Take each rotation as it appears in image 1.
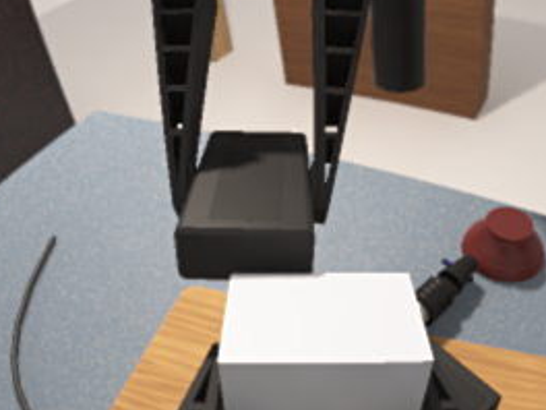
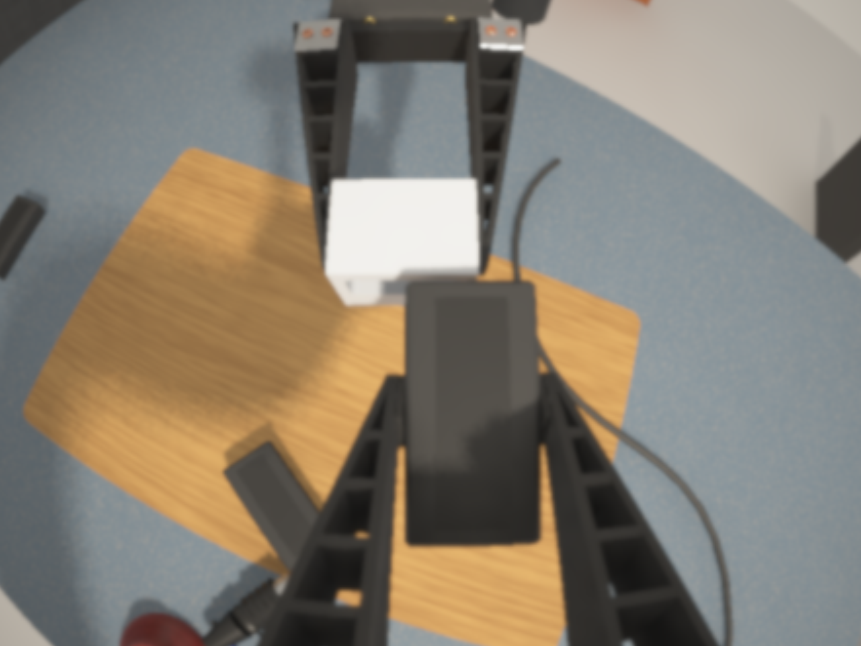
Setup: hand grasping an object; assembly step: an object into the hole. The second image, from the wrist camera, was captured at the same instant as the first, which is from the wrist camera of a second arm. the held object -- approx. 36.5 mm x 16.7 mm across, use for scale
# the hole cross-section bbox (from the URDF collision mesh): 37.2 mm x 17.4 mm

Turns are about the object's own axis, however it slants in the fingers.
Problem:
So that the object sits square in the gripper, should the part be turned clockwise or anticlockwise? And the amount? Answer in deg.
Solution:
0°
